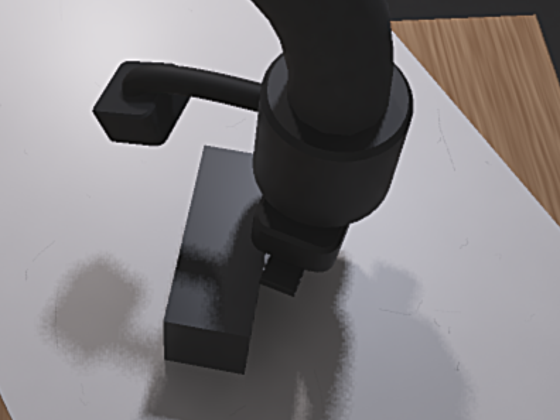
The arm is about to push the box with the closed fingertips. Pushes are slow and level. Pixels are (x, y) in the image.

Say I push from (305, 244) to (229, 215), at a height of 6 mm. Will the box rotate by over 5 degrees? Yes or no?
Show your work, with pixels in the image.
In the image, it goes mostly left.
The center of mass is at (223, 257). Projected to the push's height, it's at (222, 272).
The push's line passes above the center of mass.
Pushing left, above the center of mass, turns it counterclockwise.
Answer: Yes
